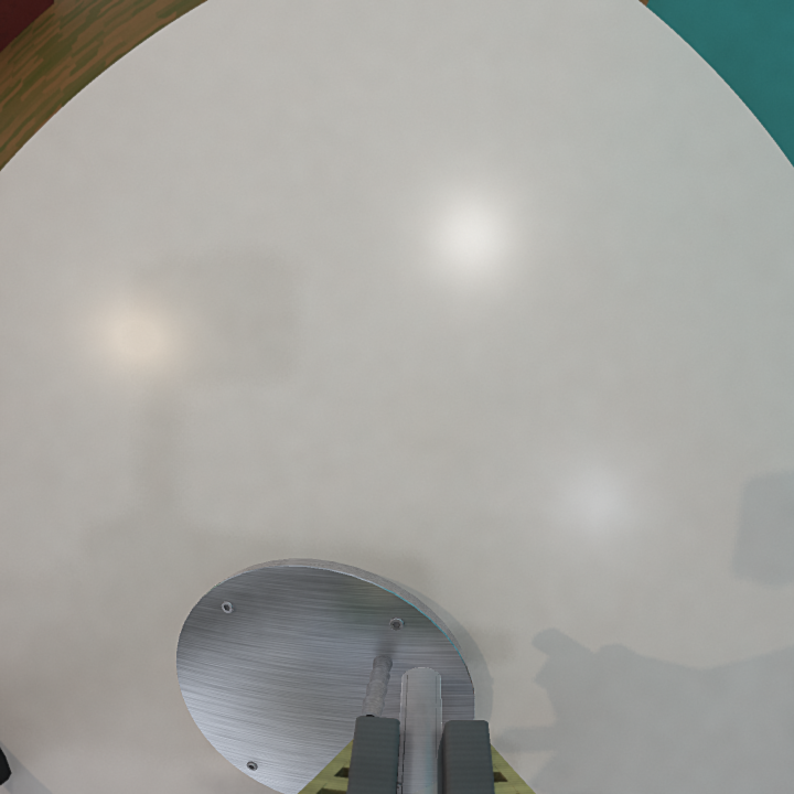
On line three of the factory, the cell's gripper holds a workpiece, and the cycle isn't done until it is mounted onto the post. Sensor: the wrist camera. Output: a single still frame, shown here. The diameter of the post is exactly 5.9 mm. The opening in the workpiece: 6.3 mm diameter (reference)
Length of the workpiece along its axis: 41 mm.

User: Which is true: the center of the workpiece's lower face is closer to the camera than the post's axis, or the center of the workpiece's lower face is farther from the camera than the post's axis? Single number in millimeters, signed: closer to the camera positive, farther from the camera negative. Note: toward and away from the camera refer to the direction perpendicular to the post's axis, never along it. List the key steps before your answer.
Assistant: Leading end at (421,677), post at (370,718)
Gap along the axis ≈ 5.5 mm
Pushed straight on, it lands at (422,665)
Its miss has a component of 60.2 px closer to the camera
Scale that way ≈ 3.24 px/mm
Offset = 60.2 / 3.24 = 18.6 mm
So: 18.6

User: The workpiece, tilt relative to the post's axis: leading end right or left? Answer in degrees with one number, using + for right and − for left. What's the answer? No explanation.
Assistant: -4

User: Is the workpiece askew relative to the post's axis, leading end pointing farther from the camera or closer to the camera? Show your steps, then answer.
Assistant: If it were straight, the workpiece would be seen about 33° from end-on
It's seen about 54° from end-on
Its tail end leans 54 - 33 = 21° farther from the camera, so its leading end points closer to the camera
So: Closer
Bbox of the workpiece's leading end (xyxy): [402, 666, 440, 687]
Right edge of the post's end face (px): (379,720)
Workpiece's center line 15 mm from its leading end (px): (420,734)
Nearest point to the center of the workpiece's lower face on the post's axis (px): (367,731)
